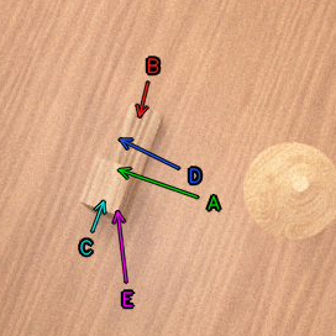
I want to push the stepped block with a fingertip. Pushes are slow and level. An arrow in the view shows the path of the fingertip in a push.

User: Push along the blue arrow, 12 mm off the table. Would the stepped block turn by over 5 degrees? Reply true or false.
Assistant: true
